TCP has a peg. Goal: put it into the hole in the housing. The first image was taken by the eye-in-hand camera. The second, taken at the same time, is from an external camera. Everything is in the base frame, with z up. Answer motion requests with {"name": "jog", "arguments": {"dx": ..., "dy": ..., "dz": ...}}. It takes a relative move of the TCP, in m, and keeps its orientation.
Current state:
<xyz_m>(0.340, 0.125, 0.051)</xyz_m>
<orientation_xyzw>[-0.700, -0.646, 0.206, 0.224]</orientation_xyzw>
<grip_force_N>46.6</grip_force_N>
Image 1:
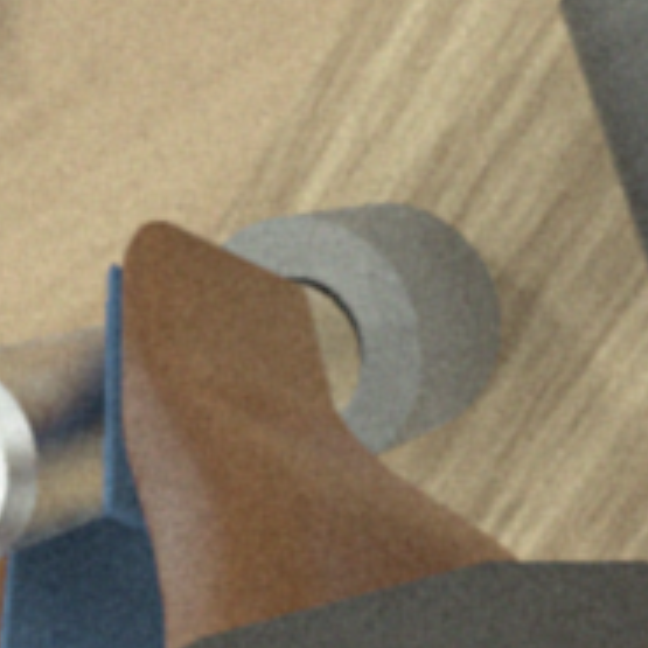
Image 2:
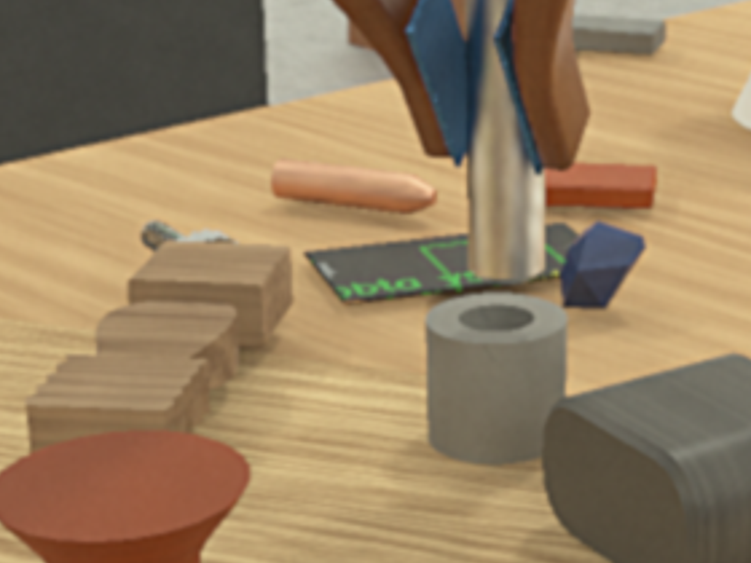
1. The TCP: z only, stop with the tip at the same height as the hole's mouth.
{"name": "jog", "arguments": {"dx": 0.000, "dy": 0.000, "dz": -0.009}}
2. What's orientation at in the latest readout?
[-0.700, -0.646, 0.206, 0.224]
